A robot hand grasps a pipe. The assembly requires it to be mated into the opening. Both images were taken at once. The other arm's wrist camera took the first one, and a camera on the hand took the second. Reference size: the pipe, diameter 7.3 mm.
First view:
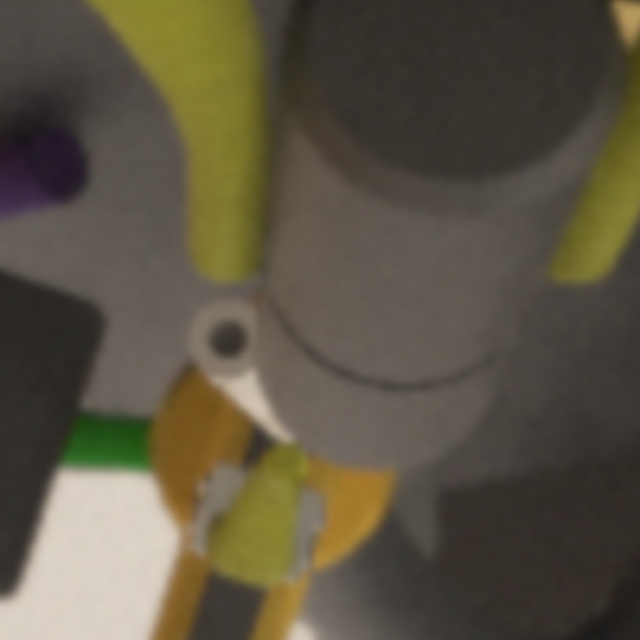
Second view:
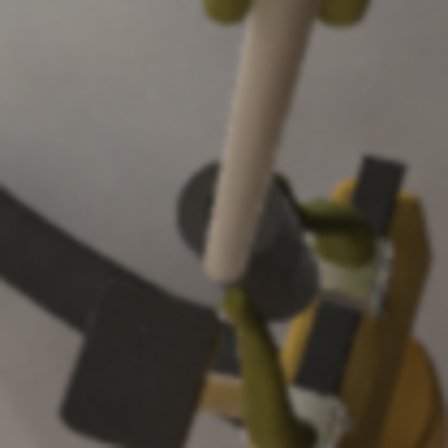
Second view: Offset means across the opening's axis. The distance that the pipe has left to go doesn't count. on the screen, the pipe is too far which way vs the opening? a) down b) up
a

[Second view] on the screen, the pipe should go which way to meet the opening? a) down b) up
b

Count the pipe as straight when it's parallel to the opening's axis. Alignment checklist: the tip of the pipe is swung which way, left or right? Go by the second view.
left

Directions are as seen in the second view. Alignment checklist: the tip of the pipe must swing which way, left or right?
right

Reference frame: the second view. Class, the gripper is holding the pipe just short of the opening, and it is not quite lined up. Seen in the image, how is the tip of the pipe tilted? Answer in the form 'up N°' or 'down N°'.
down 2°

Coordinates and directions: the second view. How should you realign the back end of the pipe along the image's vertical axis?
Tilt it down
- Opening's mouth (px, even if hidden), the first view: (375, 355)
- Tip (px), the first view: (228, 339)
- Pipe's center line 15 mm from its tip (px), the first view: (243, 357)
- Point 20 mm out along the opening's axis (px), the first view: (355, 431)
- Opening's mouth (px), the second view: (229, 209)
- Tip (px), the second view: (225, 263)
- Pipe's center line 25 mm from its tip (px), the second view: (236, 213)
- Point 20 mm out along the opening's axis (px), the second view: (205, 173)
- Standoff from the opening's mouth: 10.2 mm
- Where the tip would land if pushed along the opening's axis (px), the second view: (236, 278)
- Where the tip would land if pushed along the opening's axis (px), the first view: (230, 295)

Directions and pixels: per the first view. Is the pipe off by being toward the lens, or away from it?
Away from the lens, 3.5 mm.

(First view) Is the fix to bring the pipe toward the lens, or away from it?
Toward the lens, 3.5 mm.

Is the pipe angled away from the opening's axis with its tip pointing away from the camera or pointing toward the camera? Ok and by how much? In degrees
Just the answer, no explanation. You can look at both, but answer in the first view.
16° toward
